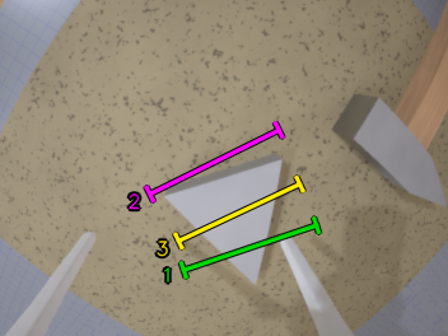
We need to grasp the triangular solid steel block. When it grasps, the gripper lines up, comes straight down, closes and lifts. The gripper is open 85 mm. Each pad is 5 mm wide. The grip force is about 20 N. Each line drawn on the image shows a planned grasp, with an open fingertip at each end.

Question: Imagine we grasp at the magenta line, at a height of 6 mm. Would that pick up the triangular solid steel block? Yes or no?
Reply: No
